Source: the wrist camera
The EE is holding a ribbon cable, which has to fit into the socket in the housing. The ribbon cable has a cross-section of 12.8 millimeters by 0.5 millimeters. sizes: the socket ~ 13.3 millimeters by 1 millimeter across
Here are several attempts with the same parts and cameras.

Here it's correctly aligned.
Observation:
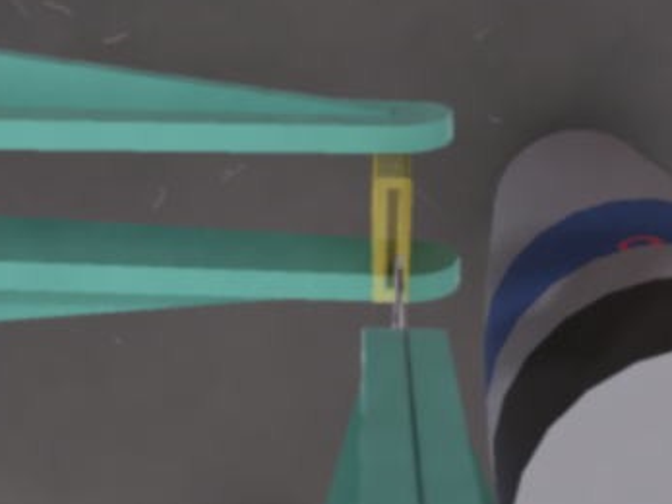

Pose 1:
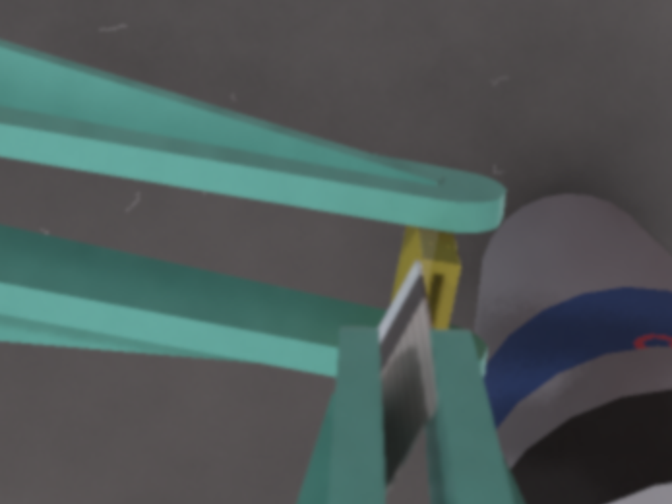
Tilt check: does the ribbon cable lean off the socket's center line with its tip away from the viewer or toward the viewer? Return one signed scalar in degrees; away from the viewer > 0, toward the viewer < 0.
0
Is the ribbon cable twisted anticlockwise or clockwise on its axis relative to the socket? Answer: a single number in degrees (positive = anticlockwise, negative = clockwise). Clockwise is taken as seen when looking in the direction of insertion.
-17
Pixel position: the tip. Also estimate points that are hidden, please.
(391, 309)
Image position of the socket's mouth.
(427, 330)

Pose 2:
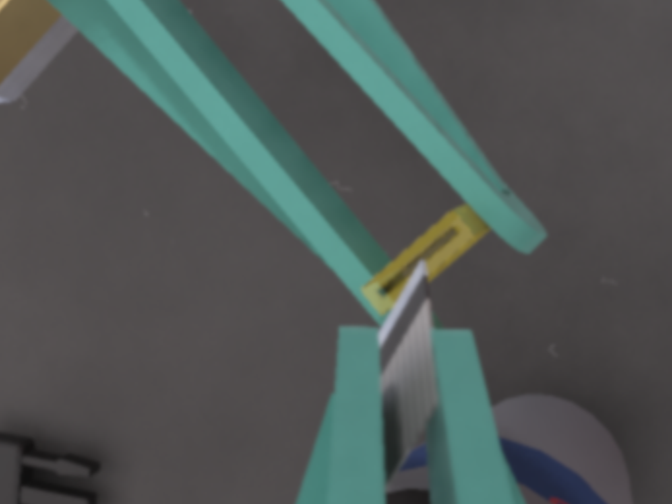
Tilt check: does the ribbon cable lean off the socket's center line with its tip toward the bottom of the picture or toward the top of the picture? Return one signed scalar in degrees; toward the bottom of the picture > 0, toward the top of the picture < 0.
-15
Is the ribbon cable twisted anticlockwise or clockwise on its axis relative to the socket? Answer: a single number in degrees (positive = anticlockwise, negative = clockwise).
19
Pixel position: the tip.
(395, 308)
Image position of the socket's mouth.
(416, 262)
